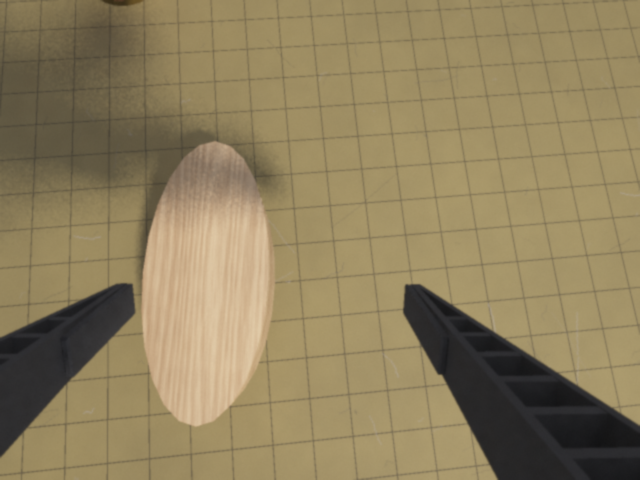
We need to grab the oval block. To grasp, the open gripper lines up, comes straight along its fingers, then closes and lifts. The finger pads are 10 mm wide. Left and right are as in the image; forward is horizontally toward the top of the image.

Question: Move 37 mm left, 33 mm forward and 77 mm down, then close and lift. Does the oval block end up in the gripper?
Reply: Yes

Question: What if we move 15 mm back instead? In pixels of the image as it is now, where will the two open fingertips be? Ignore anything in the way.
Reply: (130, 348) and (405, 347)

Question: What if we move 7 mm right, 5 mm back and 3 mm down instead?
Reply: (161, 314) and (424, 314)
